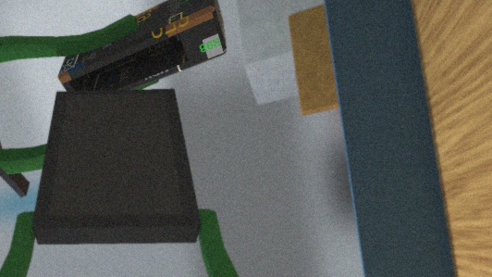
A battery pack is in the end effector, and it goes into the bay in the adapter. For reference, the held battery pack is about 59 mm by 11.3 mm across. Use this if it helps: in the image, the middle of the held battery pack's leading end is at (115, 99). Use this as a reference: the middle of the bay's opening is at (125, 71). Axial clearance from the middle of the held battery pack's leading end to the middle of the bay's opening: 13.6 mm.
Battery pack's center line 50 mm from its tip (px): (115, 162)
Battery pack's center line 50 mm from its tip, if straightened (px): (101, 166)
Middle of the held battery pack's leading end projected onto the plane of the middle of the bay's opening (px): (118, 84)
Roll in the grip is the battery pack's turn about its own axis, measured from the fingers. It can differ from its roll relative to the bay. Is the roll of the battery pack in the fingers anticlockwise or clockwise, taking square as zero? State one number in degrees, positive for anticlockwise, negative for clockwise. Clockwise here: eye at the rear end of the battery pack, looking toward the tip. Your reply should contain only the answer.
0
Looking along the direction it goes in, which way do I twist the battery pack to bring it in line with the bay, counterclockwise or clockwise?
Twist it 26° counterclockwise.
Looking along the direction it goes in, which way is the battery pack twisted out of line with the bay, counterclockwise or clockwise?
It's twisted 26° clockwise out of line.
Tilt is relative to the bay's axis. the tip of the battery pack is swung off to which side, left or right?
left
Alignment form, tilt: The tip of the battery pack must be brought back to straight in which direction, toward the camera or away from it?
The tip must be brought back 4° toward the camera.
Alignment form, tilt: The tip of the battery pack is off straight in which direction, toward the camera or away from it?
The tip is off straight by 4° away from the camera.
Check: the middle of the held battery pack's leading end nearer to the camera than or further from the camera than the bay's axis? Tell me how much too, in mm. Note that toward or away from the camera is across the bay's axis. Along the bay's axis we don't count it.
Further, 8.0 mm
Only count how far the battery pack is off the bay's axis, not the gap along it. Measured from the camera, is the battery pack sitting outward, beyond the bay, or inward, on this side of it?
Outward
